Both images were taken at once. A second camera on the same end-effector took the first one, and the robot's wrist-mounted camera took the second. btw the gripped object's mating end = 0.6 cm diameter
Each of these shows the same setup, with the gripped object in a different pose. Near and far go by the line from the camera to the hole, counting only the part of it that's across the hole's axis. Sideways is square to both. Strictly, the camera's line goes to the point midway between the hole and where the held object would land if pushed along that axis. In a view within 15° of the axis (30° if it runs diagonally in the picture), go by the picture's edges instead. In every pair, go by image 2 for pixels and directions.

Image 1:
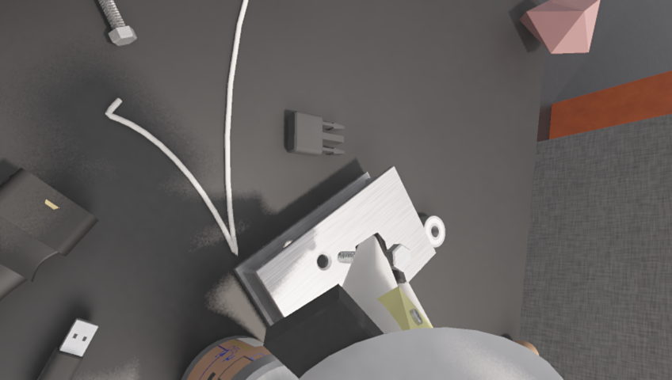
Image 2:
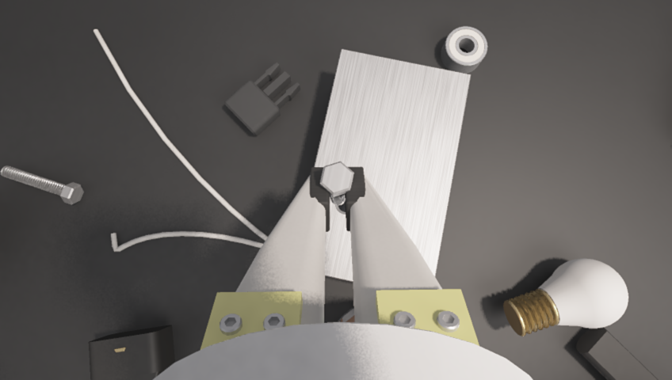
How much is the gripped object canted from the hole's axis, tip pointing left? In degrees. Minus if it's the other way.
0
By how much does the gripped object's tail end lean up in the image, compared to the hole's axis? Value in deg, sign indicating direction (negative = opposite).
1
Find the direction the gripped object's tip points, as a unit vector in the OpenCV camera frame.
[0.01, 0.17, 0.99]

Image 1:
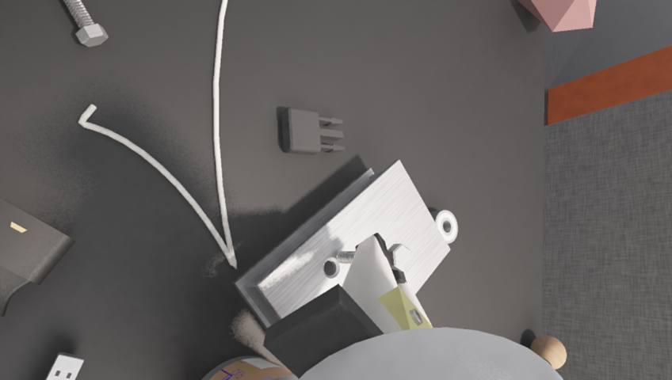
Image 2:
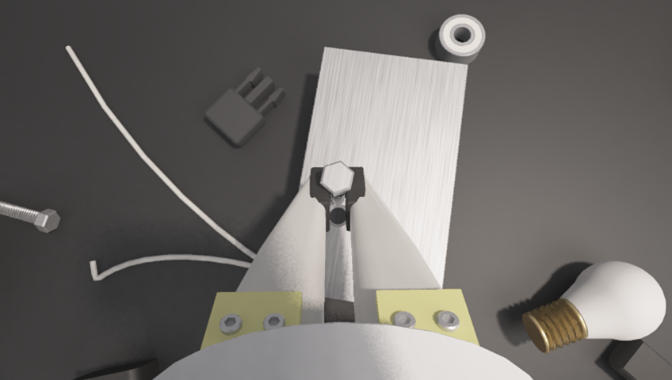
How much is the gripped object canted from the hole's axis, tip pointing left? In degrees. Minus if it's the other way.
2
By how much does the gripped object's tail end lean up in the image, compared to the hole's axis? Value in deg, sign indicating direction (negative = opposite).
0
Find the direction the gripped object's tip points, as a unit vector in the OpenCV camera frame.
[0.01, 0.18, 0.98]

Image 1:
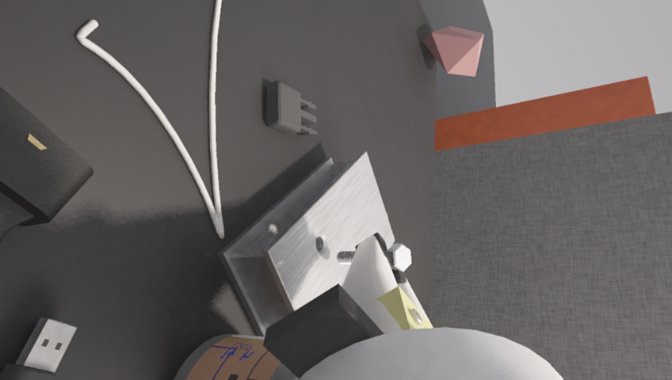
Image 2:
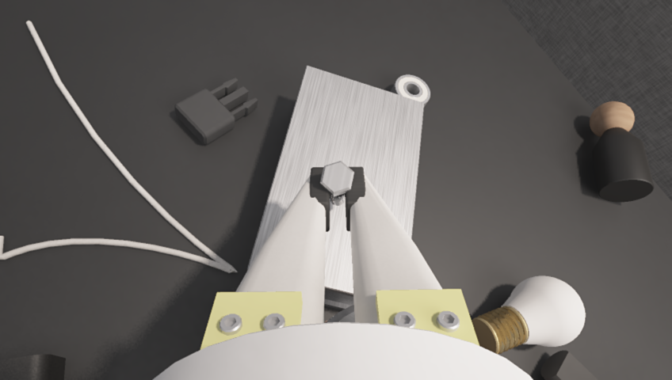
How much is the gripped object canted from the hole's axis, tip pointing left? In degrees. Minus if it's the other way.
-6
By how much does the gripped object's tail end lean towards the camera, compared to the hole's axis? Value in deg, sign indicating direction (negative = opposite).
21
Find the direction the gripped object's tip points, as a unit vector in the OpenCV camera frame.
[0.01, 0.18, 0.98]

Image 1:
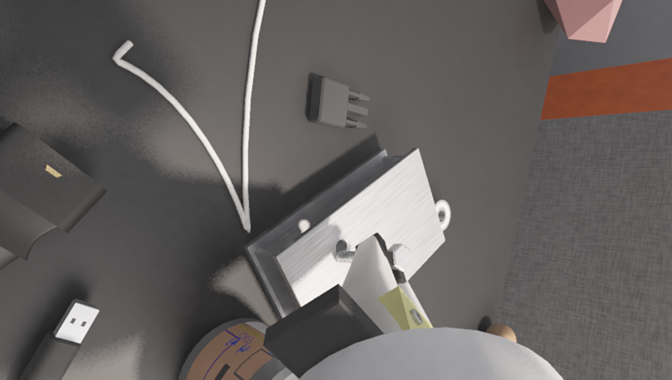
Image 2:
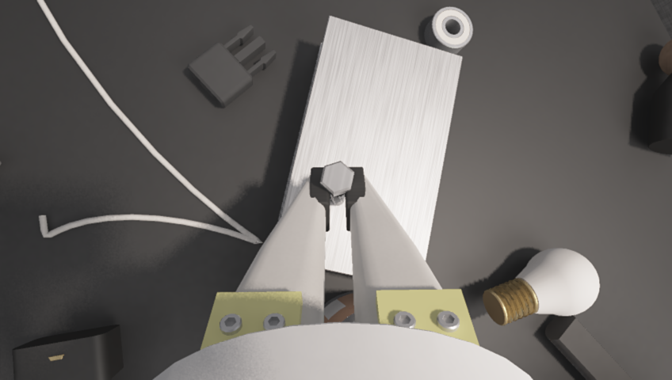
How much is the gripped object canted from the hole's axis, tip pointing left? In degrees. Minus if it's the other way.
-10
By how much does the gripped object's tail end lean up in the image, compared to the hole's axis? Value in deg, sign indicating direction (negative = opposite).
3
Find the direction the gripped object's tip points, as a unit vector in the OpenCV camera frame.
[0.01, 0.18, 0.98]

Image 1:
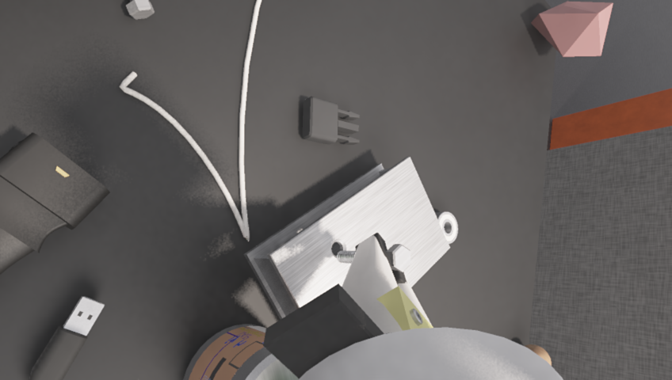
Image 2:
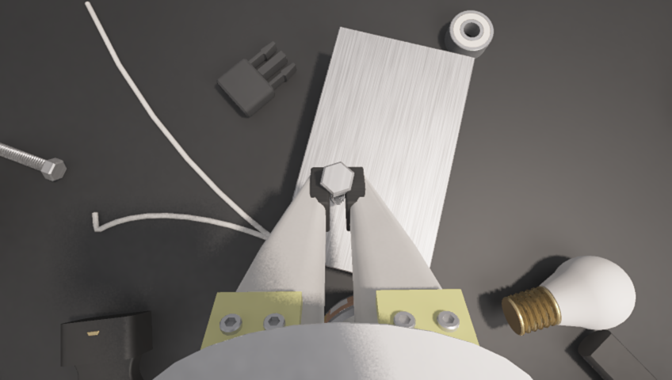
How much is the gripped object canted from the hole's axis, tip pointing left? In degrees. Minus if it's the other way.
0
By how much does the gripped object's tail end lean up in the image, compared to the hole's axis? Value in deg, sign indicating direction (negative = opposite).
0
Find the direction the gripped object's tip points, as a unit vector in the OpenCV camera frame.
[0.01, 0.16, 0.99]
